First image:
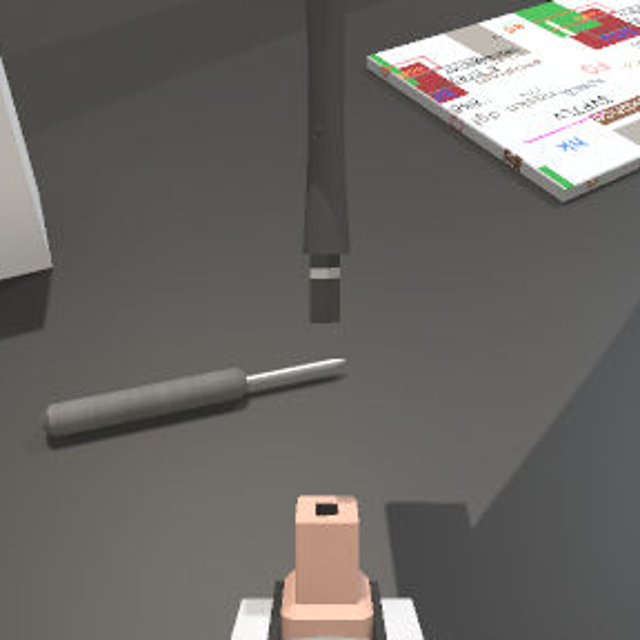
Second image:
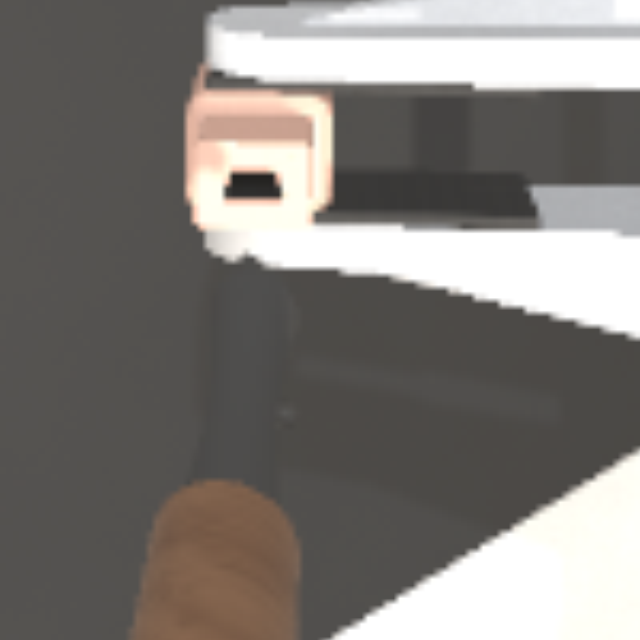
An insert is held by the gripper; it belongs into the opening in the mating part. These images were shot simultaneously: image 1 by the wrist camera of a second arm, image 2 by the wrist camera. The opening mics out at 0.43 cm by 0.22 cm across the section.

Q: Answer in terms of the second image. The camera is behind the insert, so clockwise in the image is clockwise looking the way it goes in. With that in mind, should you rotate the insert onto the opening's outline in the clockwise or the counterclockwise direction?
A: Rotate it in the counterclockwise direction.
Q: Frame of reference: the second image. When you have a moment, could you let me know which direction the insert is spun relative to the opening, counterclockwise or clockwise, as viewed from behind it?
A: Clockwise
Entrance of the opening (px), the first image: [326, 509]
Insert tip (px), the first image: [326, 322]
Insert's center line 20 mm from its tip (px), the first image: [326, 143]
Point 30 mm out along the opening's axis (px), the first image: [326, 241]
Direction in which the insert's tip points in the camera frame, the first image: [0.00, 1.00, -0.03]
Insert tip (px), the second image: [258, 275]
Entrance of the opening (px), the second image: [253, 186]
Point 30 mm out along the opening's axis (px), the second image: [232, 319]
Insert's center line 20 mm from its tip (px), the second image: [245, 384]
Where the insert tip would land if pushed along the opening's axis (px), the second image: [270, 187]
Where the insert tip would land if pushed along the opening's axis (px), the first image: [326, 513]
